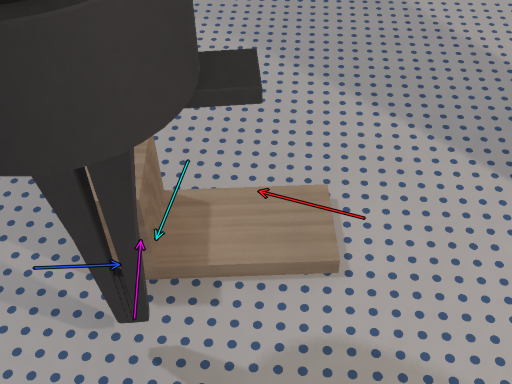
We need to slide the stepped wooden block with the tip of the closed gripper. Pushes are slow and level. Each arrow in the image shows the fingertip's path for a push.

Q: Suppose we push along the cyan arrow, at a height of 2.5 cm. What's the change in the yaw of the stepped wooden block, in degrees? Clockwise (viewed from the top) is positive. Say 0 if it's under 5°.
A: 0
